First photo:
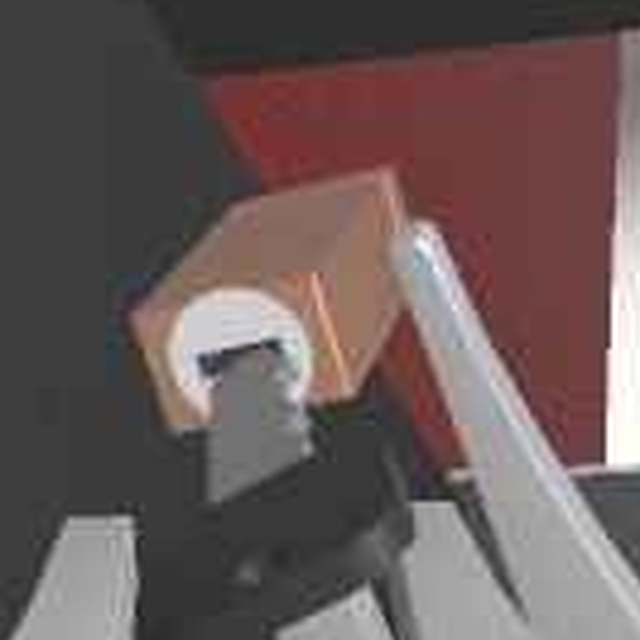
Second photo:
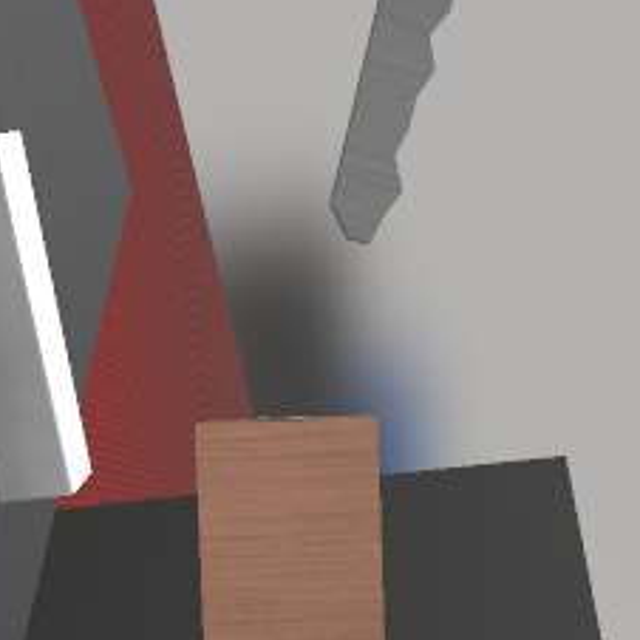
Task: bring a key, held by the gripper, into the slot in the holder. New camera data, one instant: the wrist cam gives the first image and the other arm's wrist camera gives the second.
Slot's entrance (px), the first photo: (240, 358)
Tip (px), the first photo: (257, 361)
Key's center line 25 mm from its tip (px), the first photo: (263, 461)
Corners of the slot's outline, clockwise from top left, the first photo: (194, 355), (279, 336), (286, 360), (202, 379)
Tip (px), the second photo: (358, 240)
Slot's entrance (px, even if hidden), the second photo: (286, 422)
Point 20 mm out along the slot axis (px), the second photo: (279, 233)
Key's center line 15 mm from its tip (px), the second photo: (391, 105)
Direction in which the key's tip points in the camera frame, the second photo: [-0.23, 0.97, 0.08]
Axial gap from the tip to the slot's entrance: 20.0 mm
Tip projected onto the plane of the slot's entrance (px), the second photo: (364, 422)
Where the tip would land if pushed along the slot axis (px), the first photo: (310, 286)
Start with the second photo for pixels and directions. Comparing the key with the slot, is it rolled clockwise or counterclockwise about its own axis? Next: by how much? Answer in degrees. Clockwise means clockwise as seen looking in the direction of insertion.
11.4° counterclockwise
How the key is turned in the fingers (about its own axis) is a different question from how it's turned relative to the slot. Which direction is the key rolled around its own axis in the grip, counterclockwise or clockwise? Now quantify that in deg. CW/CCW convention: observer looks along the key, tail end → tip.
26.2° counterclockwise
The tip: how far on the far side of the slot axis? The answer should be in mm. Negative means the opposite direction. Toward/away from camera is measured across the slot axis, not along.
5.6
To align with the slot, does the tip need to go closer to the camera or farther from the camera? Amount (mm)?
5.6 mm closer
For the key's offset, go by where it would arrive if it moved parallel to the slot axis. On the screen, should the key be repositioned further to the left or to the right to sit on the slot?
It should be repositioned further to the left.
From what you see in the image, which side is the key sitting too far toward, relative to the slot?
The right
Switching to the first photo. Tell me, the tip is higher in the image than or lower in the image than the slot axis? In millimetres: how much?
7.7 mm higher
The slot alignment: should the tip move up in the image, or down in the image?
Down
